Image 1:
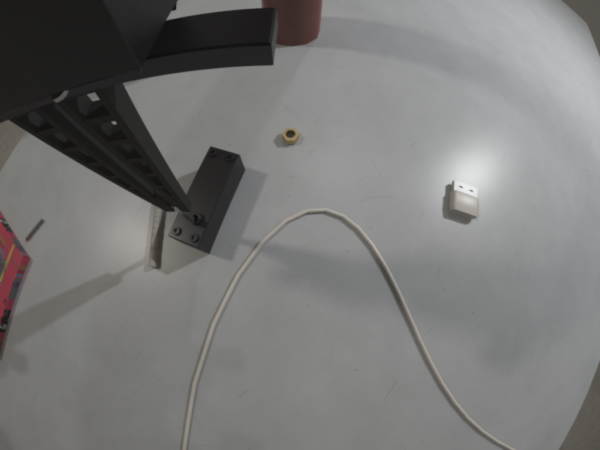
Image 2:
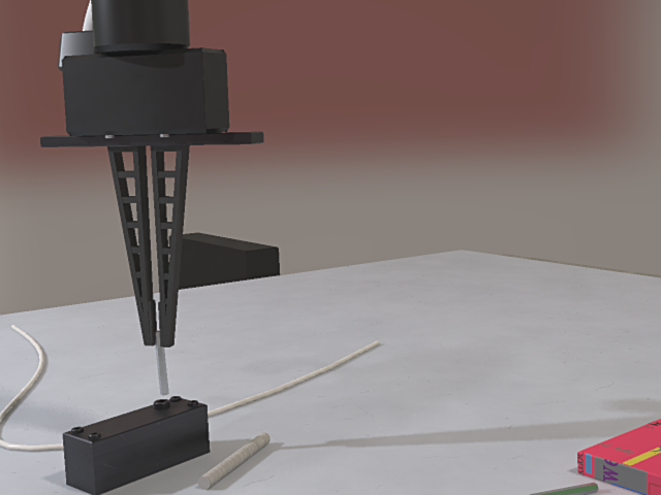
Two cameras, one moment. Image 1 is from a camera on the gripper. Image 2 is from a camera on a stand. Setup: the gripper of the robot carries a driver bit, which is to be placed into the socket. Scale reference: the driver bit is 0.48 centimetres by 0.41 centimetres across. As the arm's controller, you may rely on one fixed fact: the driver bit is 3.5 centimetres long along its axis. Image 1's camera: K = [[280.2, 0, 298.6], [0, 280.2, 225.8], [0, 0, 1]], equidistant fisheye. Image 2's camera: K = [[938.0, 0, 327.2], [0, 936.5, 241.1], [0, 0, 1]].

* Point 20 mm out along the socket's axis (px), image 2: [159, 365]
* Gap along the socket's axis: 0.33 cm
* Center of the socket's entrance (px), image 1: [194, 217]
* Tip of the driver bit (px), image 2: [164, 394]
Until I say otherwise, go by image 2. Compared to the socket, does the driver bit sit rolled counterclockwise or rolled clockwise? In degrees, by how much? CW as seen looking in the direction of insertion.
Unclear from this view: somewhere between 4° clockwise and 34° counterclockwise. I'd look again from closer, or from another side.
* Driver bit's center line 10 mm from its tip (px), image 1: [187, 215]
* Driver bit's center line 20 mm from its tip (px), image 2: [161, 358]
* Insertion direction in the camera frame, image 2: [0.04, 0.99, 0.13]
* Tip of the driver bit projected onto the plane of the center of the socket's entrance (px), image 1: [193, 220]
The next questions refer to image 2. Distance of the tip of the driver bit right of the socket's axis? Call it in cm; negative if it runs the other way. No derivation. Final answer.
0.19
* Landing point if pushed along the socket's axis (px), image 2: [165, 400]
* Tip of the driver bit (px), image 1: [191, 219]
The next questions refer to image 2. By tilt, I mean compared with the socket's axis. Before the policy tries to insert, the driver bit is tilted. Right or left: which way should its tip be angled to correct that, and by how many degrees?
Left, 2 degrees
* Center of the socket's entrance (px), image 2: [161, 401]
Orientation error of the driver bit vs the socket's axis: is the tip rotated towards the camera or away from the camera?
Towards
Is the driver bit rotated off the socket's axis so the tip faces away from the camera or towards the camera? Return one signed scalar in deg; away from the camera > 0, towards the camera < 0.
-3
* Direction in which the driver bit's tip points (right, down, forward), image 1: [-0.08, 0.22, 0.97]
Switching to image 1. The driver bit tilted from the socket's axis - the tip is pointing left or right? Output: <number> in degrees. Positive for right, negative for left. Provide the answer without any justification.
-3
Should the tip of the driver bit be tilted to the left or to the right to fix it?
The tip should be tilted to the right.
